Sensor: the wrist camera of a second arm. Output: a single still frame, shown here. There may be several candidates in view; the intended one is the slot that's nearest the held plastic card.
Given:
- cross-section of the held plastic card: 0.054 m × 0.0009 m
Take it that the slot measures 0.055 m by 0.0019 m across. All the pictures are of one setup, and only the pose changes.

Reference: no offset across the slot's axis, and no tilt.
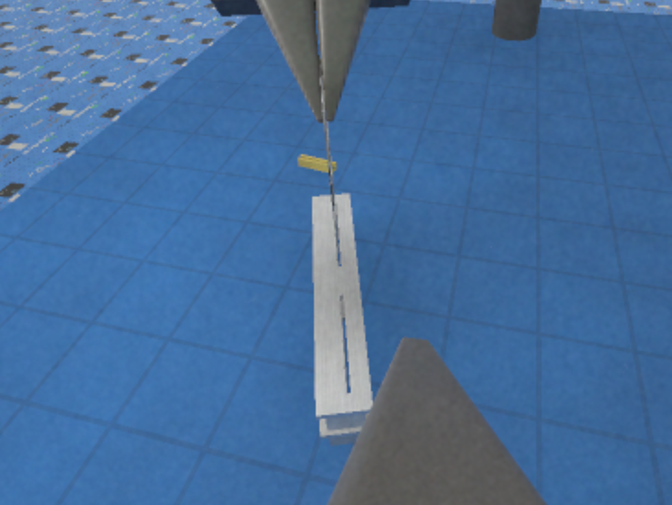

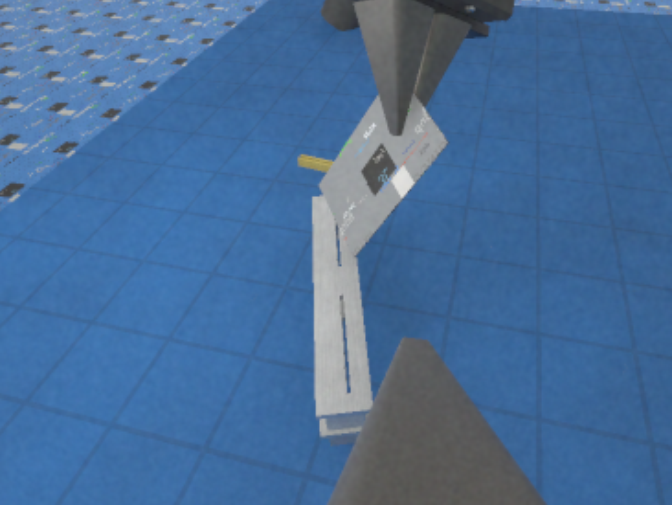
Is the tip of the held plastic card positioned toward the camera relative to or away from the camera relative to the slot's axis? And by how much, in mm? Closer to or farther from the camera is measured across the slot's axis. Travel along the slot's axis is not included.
toward, 3.6 mm

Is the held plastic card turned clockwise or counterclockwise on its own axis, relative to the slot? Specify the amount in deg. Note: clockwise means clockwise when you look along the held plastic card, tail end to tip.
counterclockwise, 22 deg
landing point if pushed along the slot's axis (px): (337, 236)
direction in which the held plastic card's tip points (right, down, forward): [-0.52, 0.64, 0.56]

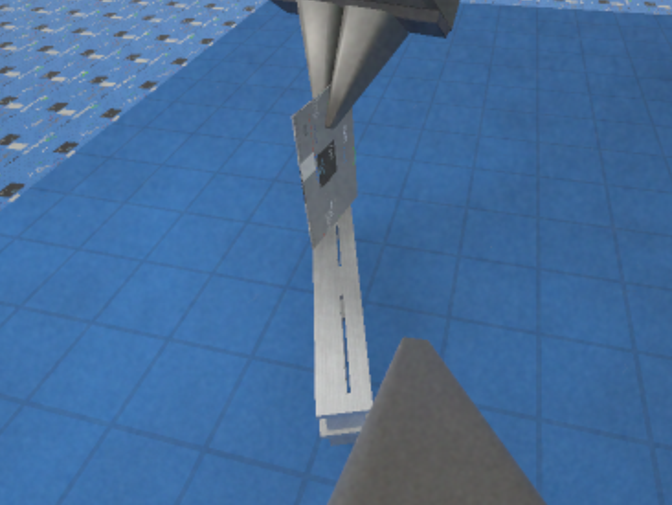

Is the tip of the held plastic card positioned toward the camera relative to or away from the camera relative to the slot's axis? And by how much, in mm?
away, 9.7 mm

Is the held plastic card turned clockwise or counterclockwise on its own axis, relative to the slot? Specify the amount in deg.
clockwise, 33 deg
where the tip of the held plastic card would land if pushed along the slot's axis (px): (336, 221)
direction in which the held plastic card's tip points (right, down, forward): [0.02, 0.75, 0.66]

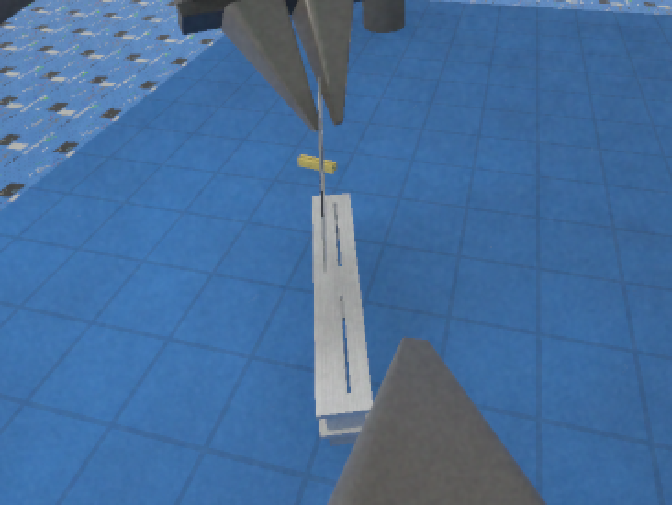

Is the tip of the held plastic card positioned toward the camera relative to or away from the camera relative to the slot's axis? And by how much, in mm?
toward, 18.3 mm

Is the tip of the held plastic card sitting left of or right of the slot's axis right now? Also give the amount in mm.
left, 7.3 mm

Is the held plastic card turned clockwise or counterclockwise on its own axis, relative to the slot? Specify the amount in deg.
clockwise, 1 deg
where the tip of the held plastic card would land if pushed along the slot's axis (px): (327, 255)
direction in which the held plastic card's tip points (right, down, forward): [-0.04, 0.82, 0.58]

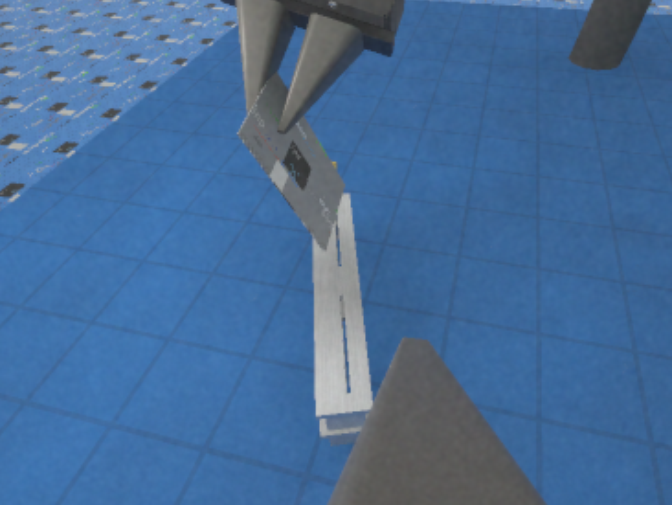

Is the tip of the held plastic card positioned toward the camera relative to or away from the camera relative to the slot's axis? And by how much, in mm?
away, 6.5 mm

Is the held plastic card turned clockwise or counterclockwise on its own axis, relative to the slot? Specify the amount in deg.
clockwise, 17 deg
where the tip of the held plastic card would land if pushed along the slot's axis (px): (336, 225)
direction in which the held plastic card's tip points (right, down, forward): [0.38, 0.66, 0.65]

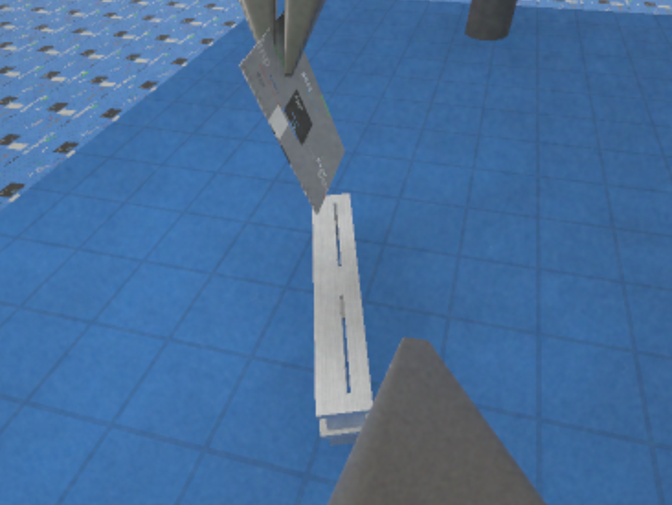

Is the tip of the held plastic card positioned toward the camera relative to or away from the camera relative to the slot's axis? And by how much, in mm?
away, 5.8 mm

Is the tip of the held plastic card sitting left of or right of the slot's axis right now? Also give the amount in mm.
0.0 mm

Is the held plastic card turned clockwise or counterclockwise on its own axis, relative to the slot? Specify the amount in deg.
clockwise, 20 deg
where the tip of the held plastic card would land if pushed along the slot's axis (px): (336, 225)
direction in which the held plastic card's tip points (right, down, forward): [0.28, 0.70, 0.66]

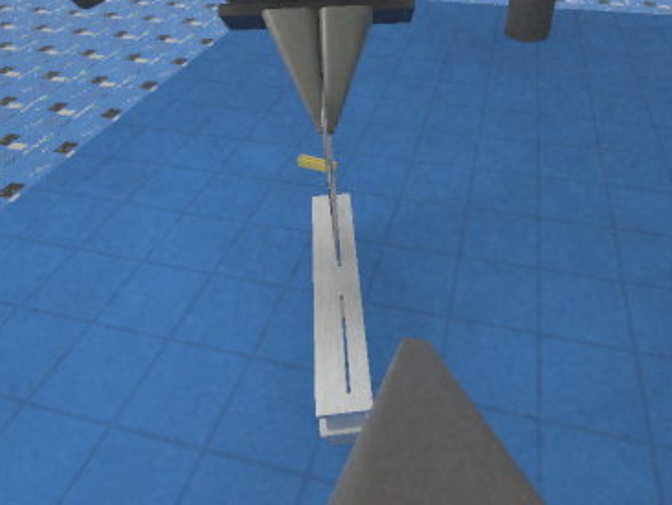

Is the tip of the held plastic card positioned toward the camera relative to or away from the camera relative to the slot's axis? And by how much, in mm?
away, 3.7 mm

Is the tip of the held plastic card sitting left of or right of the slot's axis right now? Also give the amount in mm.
left, 0.1 mm

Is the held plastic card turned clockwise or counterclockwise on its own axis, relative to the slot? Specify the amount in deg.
clockwise, 2 deg
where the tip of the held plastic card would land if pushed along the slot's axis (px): (336, 228)
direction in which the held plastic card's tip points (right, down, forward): [0.02, 0.75, 0.67]

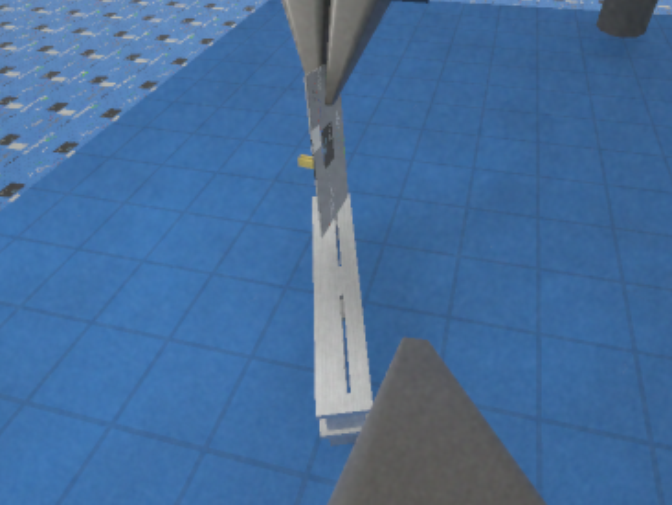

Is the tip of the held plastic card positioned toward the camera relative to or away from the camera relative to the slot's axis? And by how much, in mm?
away, 5.6 mm

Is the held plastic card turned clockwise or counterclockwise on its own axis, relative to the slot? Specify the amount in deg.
clockwise, 18 deg
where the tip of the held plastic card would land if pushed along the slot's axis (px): (336, 226)
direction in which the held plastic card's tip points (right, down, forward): [0.04, 0.89, 0.46]
